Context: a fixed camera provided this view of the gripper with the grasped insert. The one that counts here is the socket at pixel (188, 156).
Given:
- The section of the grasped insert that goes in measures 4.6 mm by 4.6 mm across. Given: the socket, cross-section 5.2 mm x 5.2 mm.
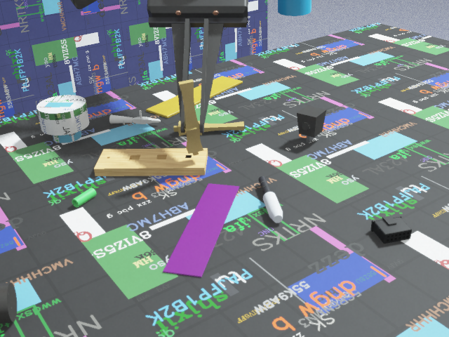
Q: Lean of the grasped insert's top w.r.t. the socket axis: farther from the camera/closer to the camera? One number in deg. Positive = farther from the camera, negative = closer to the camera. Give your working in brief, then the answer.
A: If it were straight, the grasped insert would be seen about 63° from end-on
It's seen about 57° from end-on
Its top leans 63 - 57 = 6° closer to the camera, so its tip points farther from the camera
So: -6
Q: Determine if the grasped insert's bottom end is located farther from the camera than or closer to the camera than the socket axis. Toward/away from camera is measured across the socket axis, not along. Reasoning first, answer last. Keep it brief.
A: Tip at [195, 153], socket at [188, 156]
Gap along the axis ≈ 6.1 mm
Pushed straight in, it lands at [195, 159]
Its miss has a component of 3.8 px closer to the camera
Scale that way ≈ 0.52 px/mm
Offset = 3.8 / 0.52 = 7.3 mm
So: closer
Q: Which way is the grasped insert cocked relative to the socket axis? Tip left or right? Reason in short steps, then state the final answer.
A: Tip at [195, 153]
50 mm back along its center line: [188, 103]
If it were straight, that would be at [191, 100]
The difference has a component of 3.2 px left
At about 1.2 px/mm, that's 3.2 / 1.2 = 2.7 mm
Its top leans asin(2.7 / 50) = 3° that way, so its tip points right
So: right
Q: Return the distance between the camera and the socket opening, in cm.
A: 50.8 cm
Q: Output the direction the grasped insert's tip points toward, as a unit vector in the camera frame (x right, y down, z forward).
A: [0.08, 0.81, 0.57]
